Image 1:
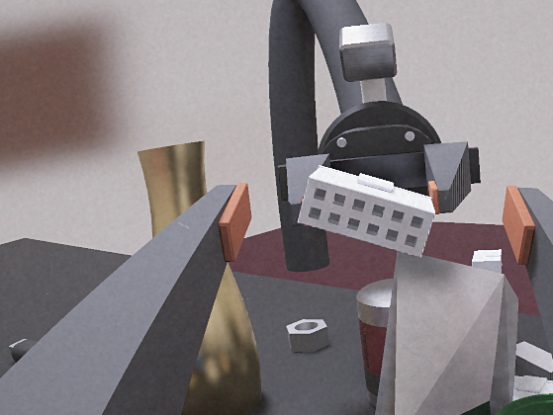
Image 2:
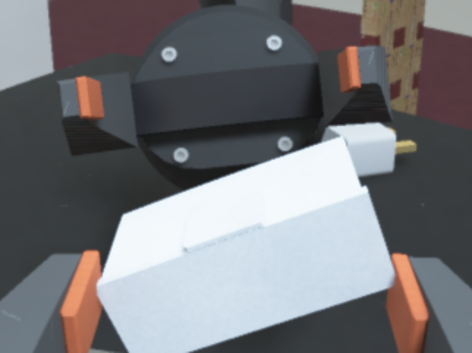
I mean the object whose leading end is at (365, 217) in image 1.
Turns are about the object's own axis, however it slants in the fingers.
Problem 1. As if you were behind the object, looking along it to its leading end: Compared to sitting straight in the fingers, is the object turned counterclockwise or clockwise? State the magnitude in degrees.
22 deg counterclockwise
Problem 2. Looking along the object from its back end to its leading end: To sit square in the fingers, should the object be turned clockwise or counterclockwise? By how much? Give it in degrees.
22 deg clockwise
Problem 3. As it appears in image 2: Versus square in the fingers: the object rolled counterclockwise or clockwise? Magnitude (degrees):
22 deg counterclockwise
